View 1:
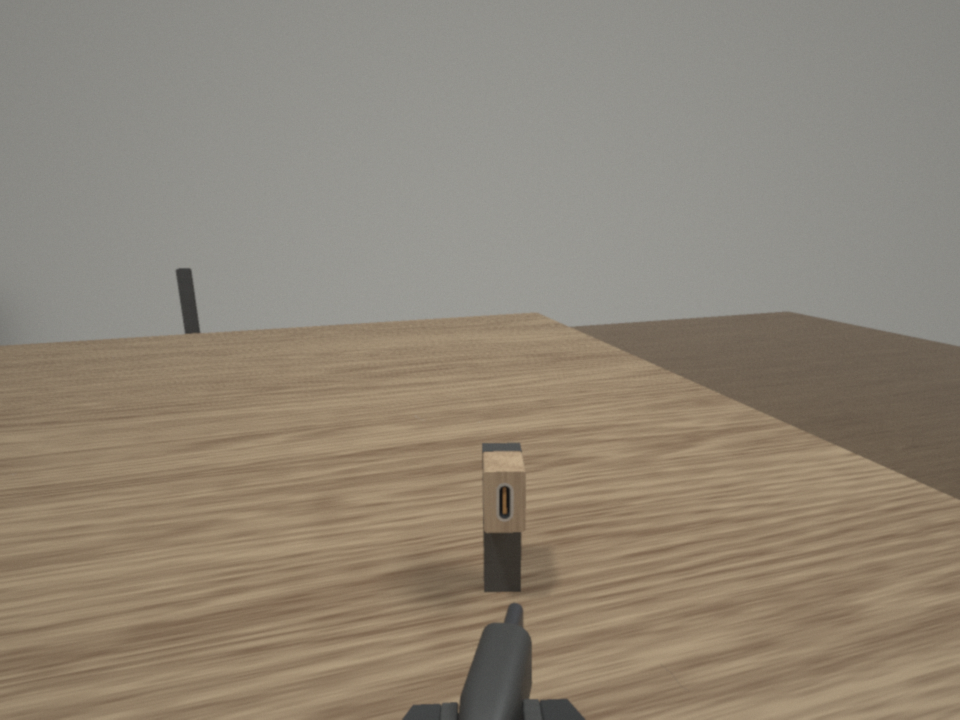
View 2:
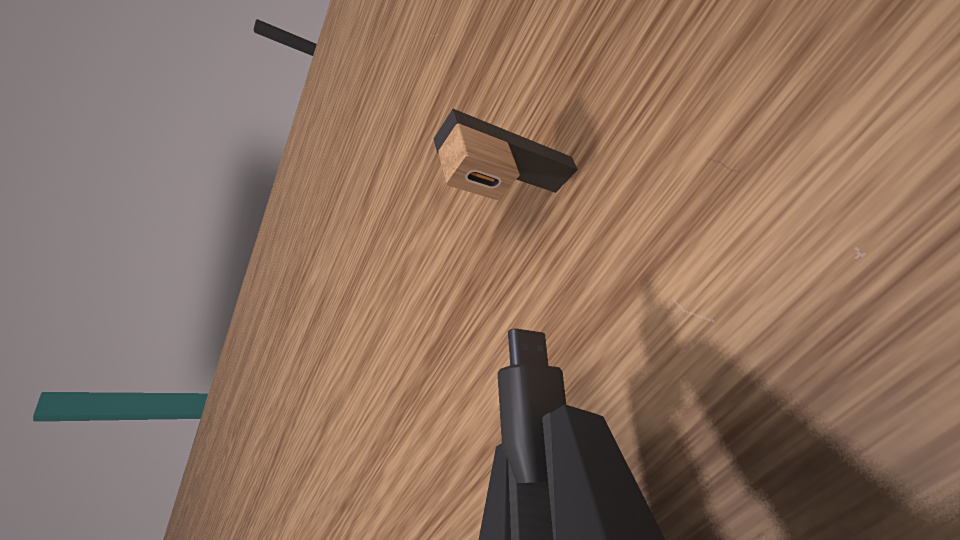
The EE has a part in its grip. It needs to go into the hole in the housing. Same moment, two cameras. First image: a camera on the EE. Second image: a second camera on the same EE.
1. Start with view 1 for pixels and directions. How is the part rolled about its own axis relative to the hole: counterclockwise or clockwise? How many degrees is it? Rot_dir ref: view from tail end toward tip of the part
Counterclockwise, 1 deg

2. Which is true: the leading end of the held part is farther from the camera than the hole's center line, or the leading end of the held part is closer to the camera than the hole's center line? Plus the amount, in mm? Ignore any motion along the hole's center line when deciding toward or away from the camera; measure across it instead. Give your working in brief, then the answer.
View 1: tip at (516, 624), hole at (504, 502)
View 2: tip at (526, 331), hole at (483, 179)
Let g be the gap along the axis, d the offset away from view 1's camera, and s the offset to the right in view 1
s ≈ -0.5 mm
In view 1 it looks 18.9 mm out along the axis: 0.49 g + 0.87 d = 18.9
In view 2 it looks 29.3 mm out along the axis: 0.73 g + 0.44 d - 0.52 s = 29.3
Solving: g = 40.4 mm, d = -1.0 mm
=> Closer, 1.0 mm

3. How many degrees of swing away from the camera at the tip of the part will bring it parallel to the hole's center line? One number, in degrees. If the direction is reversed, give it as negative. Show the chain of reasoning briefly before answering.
Tip at (516, 624)
10 mm back along its center line: (503, 671)
If it were straight, that would be at (521, 674)
The difference has a component of 3.4 px closer to the camera
At about 5.81 px/mm, that's 3.4 / 5.81 = 0.6 mm
Its tail end leans asin(0.6 / 10) = 3° that way, so its tip points farther from the camera
=> -3

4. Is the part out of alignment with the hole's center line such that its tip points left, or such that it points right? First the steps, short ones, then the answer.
Tip at (516, 624)
10 mm back along its center line: (503, 671)
If it were straight, that would be at (521, 674)
The difference has a component of 17.3 px left
At about 7.03 px/mm, that's 17.3 / 7.03 = 2.5 mm
Its tail end leans asin(2.5 / 10) = 14° that way, so its tip points right
=> Right
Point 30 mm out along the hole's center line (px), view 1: (514, 586)
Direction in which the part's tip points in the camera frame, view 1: [0.24, -0.22, 0.95]
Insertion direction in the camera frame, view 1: [-0.02, -0.25, 0.97]
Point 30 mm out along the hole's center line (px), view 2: (516, 285)
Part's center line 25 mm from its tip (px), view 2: (539, 476)
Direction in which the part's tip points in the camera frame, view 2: [-0.05, -0.92, 0.39]
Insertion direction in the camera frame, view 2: [-0.22, -0.81, 0.54]
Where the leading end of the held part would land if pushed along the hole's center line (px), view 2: (479, 180)
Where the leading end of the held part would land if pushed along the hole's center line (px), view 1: (502, 499)

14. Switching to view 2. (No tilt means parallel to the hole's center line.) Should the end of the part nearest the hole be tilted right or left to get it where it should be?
left

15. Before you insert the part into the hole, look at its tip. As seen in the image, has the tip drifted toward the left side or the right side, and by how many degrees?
The right side, 12 degrees
